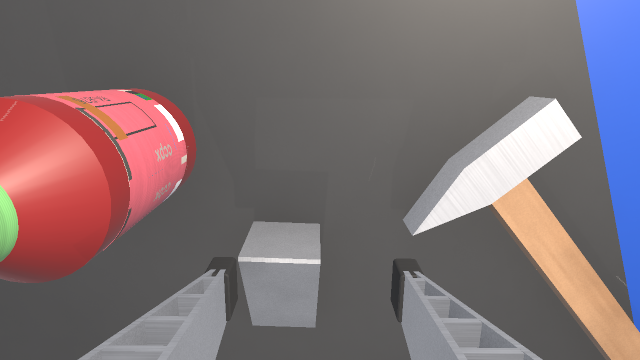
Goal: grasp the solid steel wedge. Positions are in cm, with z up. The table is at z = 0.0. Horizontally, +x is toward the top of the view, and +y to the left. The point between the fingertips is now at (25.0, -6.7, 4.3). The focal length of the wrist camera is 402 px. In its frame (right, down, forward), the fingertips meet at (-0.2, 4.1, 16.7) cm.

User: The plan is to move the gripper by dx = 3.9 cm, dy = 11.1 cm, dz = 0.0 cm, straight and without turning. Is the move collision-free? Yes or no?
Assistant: No

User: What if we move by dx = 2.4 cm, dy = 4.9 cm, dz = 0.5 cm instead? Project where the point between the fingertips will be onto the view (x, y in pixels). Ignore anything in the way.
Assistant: (188, 231)

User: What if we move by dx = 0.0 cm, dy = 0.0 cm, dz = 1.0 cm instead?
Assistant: (314, 292)

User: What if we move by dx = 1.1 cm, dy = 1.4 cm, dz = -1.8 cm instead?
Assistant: (284, 237)

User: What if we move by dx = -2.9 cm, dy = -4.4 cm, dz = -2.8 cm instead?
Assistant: (403, 304)

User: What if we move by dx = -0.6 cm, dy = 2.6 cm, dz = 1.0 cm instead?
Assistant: (248, 307)

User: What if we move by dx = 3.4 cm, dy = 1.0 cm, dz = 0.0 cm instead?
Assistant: (288, 201)
